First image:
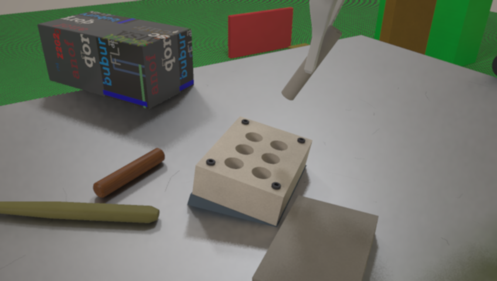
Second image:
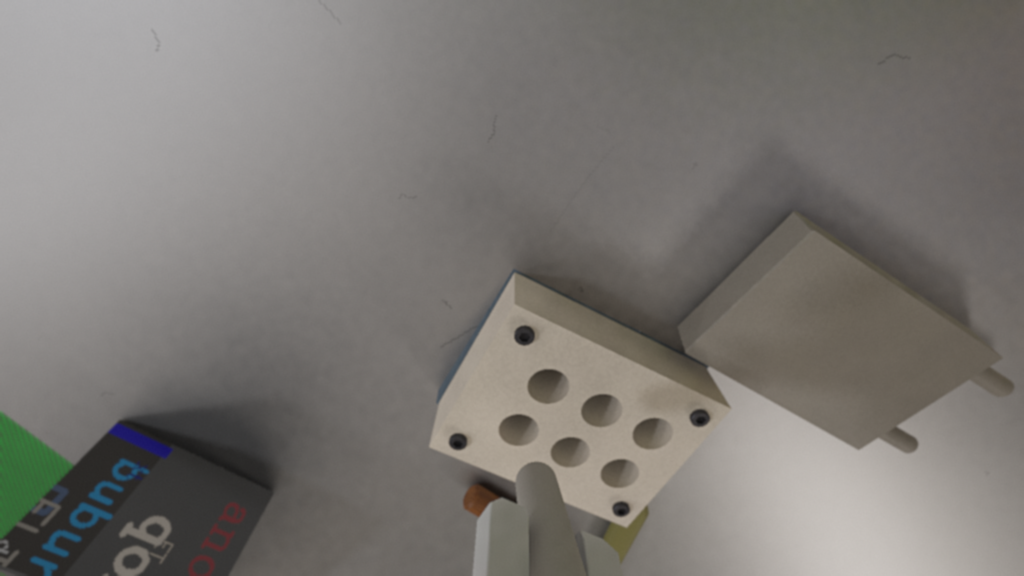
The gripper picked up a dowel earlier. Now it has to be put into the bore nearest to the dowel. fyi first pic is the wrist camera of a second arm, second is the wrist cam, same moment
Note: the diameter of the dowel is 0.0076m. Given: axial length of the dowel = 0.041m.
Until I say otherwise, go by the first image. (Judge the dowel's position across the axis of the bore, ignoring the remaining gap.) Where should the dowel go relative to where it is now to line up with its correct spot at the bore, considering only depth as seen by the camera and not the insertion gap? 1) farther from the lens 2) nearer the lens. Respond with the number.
2
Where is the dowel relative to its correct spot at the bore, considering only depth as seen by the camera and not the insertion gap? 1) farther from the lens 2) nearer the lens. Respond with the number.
1
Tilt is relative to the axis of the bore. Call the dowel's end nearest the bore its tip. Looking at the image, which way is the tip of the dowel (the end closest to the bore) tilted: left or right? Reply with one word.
left
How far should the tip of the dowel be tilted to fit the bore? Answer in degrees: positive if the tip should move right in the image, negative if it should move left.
+22°
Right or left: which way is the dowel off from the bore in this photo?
It's off to the left.
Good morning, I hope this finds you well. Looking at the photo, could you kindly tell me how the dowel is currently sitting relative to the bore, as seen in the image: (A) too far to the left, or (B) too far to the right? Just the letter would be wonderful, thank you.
A
